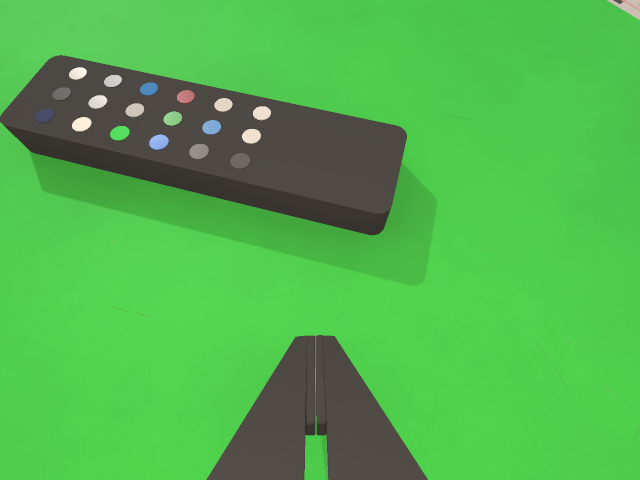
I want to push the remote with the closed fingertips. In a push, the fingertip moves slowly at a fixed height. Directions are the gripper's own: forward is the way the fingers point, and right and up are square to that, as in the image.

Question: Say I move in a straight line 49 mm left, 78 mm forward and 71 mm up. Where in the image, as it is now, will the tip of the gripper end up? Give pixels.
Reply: [199, 92]

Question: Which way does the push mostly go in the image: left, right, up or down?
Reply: up

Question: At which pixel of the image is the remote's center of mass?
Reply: [207, 139]

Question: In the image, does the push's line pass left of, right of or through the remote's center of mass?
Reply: Right of it

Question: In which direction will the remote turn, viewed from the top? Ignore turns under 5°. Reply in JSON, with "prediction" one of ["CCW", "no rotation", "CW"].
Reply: {"prediction": "CCW"}

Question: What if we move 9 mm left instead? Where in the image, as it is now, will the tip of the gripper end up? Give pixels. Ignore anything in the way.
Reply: [286, 340]

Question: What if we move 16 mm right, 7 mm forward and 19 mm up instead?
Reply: [367, 274]

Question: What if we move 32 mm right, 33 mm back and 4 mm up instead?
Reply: [460, 412]
